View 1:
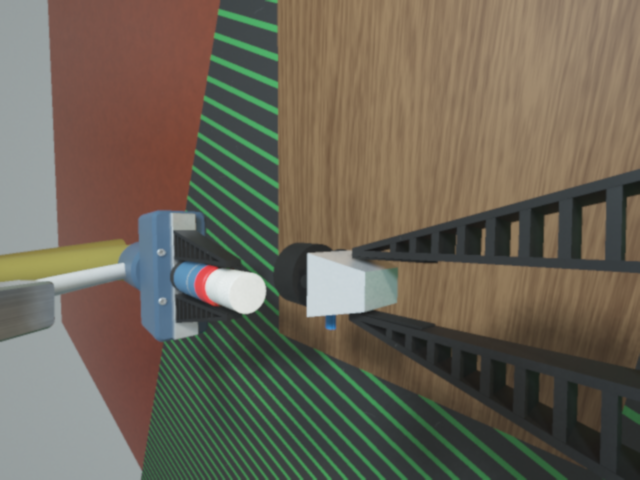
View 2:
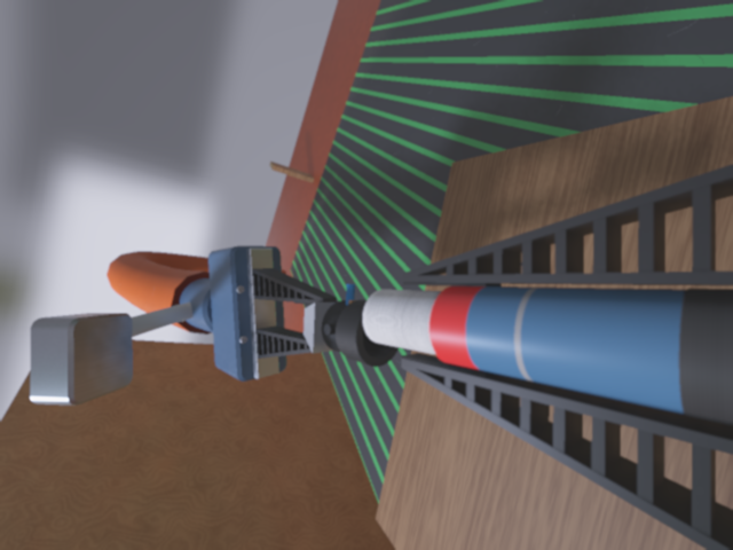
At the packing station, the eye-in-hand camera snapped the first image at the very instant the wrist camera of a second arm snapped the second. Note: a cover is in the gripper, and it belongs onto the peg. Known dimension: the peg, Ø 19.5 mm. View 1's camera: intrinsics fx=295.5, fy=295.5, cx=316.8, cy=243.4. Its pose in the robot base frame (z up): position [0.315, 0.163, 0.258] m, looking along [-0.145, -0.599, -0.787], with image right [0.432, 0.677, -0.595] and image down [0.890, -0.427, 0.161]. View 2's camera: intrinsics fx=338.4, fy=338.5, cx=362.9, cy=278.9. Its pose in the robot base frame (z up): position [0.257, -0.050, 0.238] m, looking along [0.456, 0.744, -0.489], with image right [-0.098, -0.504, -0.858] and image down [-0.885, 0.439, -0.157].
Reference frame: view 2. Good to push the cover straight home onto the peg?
Not yet. Swing the cover's back end 2° toward the bottom of the picture, pivoting on its leading end. Shift the cover 7.3 mm toward the top of the picture and 18.2 mm nearer to the camera. Then guide it straight on.
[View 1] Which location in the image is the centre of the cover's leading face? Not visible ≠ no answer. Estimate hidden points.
[298, 272]
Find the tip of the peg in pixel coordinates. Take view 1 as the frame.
[248, 293]
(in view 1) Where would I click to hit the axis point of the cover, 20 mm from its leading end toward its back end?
[327, 277]
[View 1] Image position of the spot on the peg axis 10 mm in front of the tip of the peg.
[258, 296]
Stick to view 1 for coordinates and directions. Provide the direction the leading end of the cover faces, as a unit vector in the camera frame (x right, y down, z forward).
[-0.66, -0.05, 0.75]
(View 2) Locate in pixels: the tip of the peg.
[383, 316]
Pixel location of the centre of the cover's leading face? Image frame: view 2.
[381, 334]
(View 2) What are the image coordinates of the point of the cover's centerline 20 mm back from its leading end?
[352, 328]
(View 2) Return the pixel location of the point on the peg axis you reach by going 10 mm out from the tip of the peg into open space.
[364, 314]
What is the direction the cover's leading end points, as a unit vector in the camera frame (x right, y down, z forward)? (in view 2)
[0.66, 0.03, -0.75]
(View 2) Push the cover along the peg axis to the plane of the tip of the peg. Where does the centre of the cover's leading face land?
[412, 339]
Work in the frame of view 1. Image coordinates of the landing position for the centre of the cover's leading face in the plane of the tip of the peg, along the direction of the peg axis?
[277, 269]
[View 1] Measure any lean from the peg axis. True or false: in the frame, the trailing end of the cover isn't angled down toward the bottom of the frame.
False
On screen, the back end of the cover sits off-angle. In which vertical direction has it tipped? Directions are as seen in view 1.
Down
